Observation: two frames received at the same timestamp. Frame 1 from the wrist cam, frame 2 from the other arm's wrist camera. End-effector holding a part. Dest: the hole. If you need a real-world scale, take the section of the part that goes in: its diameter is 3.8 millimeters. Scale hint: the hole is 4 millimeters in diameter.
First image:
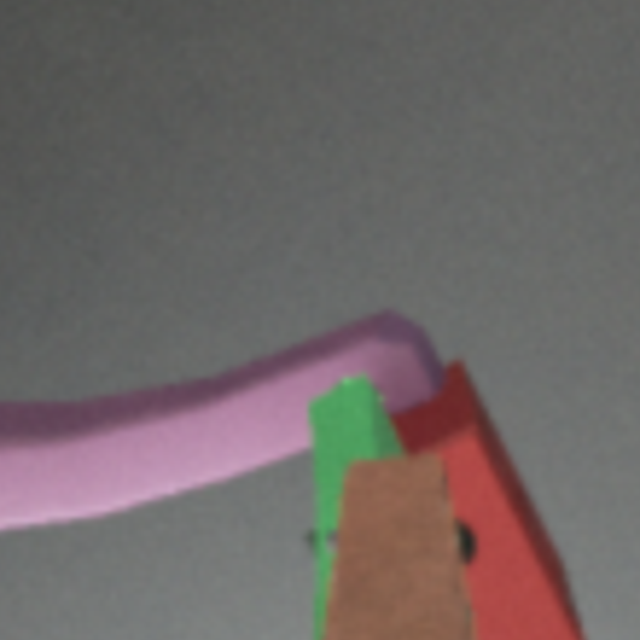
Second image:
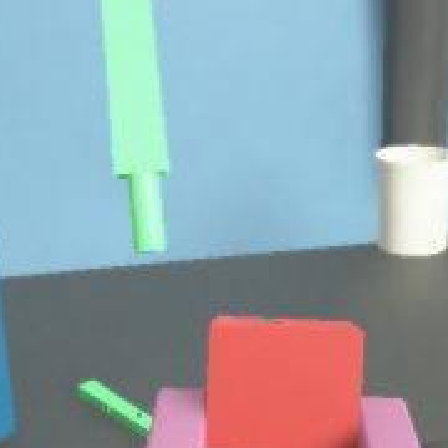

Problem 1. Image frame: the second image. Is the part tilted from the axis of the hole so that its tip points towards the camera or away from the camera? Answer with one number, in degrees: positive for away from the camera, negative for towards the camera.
-4

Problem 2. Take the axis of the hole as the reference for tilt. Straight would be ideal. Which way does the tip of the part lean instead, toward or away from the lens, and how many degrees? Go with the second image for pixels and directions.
Toward the lens, 4°

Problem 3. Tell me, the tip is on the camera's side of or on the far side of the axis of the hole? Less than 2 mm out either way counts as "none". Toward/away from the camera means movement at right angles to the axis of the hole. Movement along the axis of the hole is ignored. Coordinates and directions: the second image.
none

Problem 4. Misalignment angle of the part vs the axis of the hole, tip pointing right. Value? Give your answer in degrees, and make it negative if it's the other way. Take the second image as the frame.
+8

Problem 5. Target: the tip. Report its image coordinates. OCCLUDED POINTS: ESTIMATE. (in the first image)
(354, 404)

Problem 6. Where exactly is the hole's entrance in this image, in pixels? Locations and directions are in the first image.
(450, 545)

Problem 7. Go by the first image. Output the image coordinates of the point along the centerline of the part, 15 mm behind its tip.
(359, 448)

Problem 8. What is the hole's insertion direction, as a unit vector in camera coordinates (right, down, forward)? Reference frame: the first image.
[-0.03, -0.10, 0.99]

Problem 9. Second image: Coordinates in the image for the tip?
(149, 251)

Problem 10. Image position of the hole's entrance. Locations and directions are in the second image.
(267, 321)

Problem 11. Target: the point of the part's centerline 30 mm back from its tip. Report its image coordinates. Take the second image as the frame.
(127, 12)

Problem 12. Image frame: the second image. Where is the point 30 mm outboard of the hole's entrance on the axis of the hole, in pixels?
(278, 80)

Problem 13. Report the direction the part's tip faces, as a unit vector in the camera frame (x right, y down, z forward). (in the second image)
[0.09, 1.00, 0.00]

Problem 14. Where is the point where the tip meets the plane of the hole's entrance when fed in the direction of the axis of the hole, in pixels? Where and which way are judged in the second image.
(147, 316)

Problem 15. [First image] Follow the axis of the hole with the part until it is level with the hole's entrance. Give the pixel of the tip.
(350, 366)
